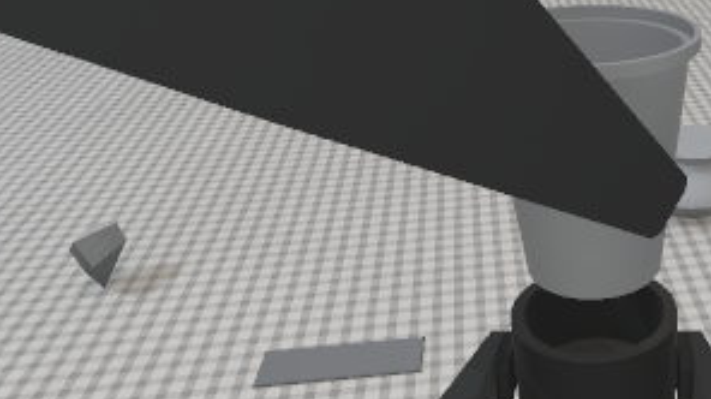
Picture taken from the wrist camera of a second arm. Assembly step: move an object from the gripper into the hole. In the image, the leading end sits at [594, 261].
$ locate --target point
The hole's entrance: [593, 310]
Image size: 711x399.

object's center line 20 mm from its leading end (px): [590, 154]
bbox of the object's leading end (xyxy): [527, 229, 660, 299]
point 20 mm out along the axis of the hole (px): [590, 211]
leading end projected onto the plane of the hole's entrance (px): [596, 312]

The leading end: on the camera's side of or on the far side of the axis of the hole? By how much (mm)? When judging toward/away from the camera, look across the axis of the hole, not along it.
1 mm to the camera's side

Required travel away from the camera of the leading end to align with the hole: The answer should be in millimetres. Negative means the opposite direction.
1

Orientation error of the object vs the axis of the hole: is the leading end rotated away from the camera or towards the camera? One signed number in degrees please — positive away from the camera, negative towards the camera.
0

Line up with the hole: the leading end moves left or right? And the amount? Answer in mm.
0 mm
